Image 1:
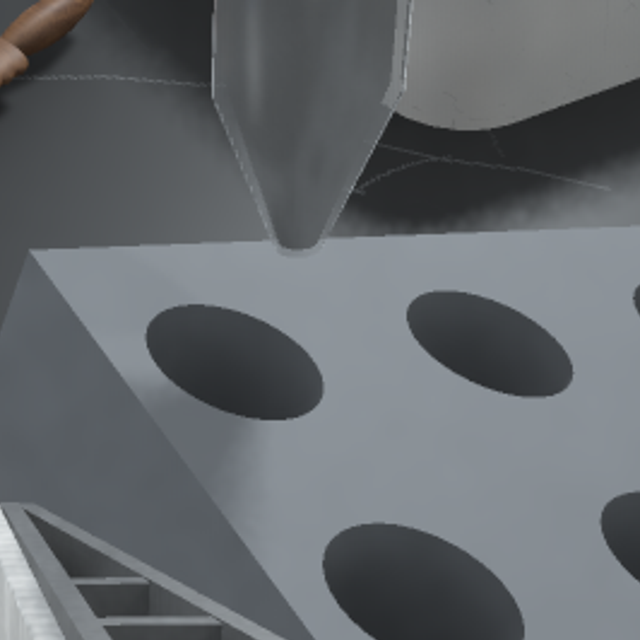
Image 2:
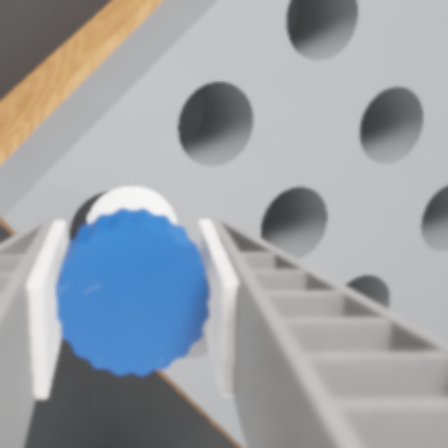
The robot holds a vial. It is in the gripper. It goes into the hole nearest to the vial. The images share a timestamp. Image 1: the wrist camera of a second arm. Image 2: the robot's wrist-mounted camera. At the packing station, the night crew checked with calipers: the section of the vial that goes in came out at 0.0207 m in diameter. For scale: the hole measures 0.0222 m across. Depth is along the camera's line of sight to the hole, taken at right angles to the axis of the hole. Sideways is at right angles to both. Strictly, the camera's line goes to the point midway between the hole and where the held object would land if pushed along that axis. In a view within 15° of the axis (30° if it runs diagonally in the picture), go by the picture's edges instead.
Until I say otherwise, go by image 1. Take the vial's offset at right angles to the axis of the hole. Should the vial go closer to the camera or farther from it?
Closer

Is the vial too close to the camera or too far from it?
Too far

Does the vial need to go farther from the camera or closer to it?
Closer to the camera, by 8 mm.

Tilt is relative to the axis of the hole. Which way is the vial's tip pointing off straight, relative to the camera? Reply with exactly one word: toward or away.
toward

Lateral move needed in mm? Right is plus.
-1 mm

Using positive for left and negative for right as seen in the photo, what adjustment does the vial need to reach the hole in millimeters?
+1 mm

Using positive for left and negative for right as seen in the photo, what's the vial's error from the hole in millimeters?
-1 mm

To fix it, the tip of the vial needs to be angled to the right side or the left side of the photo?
It needs to be angled to the left side.

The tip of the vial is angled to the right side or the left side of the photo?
It is angled to the right side.

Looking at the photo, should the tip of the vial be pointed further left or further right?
It should be pointed further left.
